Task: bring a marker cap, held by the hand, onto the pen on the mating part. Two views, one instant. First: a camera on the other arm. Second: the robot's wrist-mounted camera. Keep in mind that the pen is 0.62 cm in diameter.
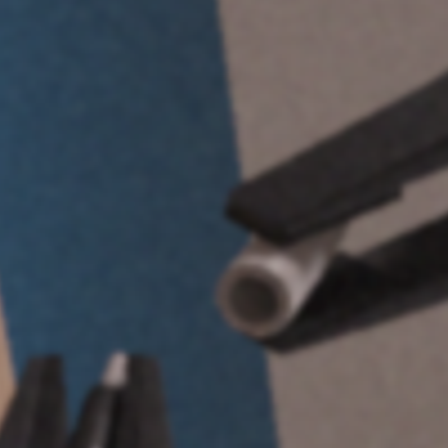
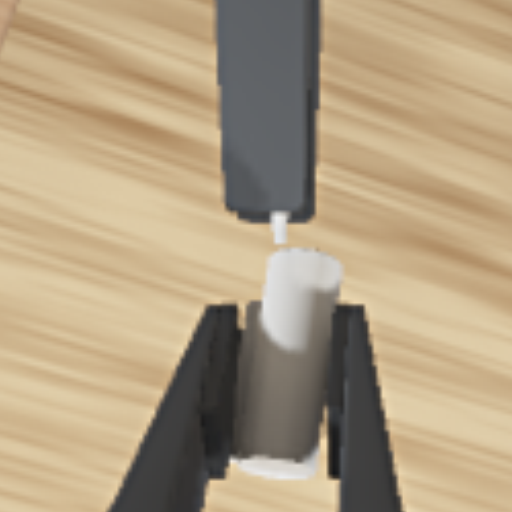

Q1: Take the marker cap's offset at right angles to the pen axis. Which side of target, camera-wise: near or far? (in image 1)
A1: Near.
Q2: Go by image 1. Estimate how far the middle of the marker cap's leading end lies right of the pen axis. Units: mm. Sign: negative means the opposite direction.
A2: 15.7
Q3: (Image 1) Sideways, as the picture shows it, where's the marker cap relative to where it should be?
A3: Too far right
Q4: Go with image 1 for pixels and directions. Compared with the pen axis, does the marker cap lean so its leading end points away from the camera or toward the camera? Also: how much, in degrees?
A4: 3° toward
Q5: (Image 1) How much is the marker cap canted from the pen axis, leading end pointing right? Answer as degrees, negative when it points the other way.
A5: -14
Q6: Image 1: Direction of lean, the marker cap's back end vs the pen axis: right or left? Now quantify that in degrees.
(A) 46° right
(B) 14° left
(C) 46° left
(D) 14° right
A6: D
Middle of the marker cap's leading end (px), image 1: (253, 300)
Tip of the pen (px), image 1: (118, 360)
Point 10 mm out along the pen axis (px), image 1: (131, 319)
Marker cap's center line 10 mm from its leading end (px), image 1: (275, 271)
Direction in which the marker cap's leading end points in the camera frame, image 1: [-0.33, 0.48, -0.81]
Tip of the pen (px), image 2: (279, 242)
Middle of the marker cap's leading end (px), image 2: (306, 263)
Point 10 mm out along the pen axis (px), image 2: (279, 303)
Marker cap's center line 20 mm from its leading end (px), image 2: (287, 393)
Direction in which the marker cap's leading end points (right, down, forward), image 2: [0.09, -0.93, 0.35]
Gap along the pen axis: 7.2 mm
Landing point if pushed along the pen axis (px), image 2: (306, 215)
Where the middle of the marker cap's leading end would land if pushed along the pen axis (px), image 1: (248, 329)
